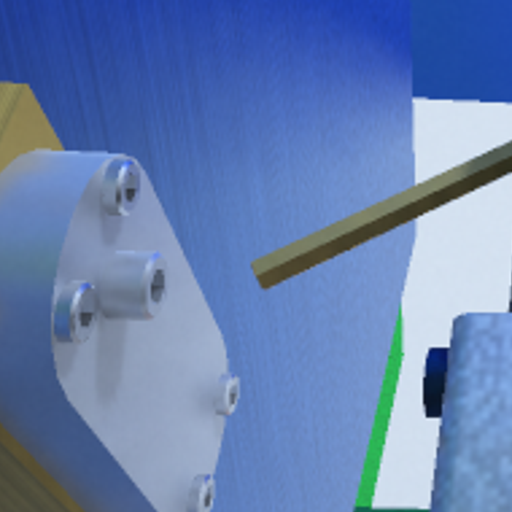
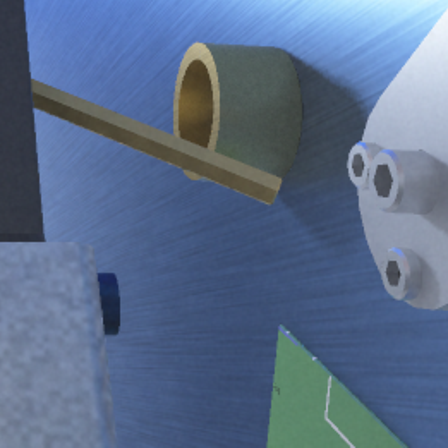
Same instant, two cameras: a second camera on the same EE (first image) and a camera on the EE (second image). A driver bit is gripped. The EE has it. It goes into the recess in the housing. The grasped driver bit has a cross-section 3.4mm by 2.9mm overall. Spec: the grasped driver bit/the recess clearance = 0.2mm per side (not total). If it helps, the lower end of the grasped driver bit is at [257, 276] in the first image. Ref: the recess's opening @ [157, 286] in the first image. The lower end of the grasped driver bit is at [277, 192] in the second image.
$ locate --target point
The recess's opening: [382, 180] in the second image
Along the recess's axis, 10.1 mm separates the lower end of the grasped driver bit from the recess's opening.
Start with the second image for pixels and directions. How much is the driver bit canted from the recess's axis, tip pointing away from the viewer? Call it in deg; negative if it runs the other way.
-22.4
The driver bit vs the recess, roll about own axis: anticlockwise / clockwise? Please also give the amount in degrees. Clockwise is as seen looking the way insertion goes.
0.0 degrees
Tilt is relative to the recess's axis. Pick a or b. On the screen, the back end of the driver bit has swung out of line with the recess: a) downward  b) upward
b
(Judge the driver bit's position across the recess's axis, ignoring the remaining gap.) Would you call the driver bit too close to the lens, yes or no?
No
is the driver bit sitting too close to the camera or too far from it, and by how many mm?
too far from the camera, 2.6 mm
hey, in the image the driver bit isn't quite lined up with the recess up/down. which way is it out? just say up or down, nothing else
down
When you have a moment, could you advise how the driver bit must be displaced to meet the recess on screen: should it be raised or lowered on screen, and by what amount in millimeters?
Raised, 1.7 mm
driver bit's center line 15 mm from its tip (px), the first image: [403, 207]
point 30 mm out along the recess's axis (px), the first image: [468, 298]
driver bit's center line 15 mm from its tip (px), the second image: [141, 137]
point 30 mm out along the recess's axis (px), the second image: [96, 167]
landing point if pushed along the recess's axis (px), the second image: [370, 196]
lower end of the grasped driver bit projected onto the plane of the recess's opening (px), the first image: [148, 272]
